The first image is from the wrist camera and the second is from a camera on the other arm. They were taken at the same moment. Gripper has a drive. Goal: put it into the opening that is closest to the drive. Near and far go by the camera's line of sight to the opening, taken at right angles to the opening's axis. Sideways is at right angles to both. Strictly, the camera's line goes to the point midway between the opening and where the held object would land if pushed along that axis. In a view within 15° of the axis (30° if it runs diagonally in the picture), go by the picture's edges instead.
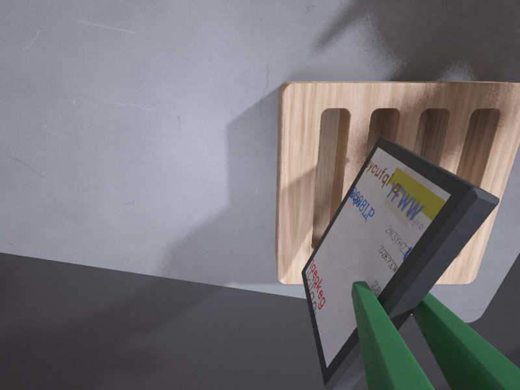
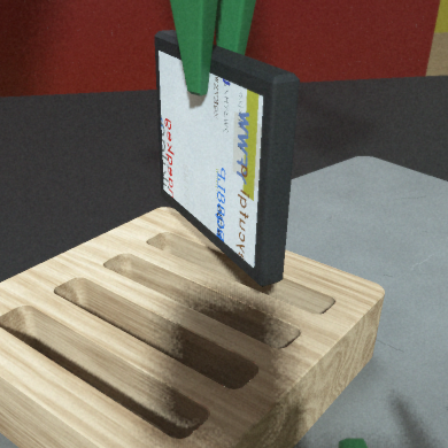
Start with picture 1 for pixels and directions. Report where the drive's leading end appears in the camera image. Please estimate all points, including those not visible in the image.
(343, 212)
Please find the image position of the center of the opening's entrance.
(328, 191)
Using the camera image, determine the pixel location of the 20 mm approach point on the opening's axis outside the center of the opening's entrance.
(339, 211)
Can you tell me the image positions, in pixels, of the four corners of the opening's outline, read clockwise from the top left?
(321, 108), (350, 108), (334, 259), (310, 259)
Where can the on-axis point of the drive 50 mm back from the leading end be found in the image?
(393, 297)
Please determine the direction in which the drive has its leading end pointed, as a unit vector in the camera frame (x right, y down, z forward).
[0.00, -0.38, 0.93]
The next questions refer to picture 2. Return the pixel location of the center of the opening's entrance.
(233, 267)
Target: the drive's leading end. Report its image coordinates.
(214, 236)
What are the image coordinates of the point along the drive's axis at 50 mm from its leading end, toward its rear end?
(216, 68)
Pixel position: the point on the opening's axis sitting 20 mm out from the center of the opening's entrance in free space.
(235, 211)
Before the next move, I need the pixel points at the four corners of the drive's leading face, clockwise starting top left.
(164, 199), (178, 197), (277, 282), (262, 287)
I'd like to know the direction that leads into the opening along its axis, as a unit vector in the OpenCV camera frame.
[-0.02, 0.85, 0.53]
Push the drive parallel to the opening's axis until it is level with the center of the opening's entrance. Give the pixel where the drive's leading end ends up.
(213, 268)
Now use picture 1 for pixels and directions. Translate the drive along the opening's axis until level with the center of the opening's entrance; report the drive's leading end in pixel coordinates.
(337, 201)
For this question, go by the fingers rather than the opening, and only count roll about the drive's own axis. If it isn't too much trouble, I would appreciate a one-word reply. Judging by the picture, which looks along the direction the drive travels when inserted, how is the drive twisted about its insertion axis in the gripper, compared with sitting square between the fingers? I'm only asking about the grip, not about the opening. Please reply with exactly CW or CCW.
CW
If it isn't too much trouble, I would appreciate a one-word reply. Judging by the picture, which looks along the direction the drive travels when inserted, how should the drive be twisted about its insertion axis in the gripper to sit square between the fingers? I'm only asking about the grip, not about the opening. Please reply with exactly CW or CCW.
CCW
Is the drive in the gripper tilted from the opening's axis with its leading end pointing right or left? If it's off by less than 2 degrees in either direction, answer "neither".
neither
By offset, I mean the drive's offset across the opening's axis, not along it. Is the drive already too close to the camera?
No
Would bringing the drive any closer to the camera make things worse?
No
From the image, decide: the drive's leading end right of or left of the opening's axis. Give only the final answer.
Right
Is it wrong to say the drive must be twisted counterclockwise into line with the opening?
No
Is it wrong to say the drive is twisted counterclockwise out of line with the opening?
Yes
